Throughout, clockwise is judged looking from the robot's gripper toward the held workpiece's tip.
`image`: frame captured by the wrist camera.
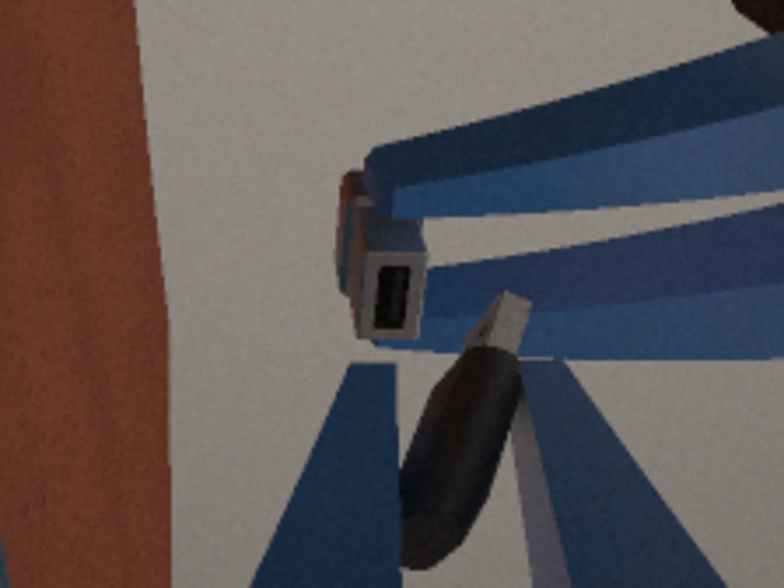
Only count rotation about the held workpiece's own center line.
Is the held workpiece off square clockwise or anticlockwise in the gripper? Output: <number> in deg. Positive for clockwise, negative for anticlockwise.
21
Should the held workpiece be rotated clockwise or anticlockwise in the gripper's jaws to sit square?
anticlockwise
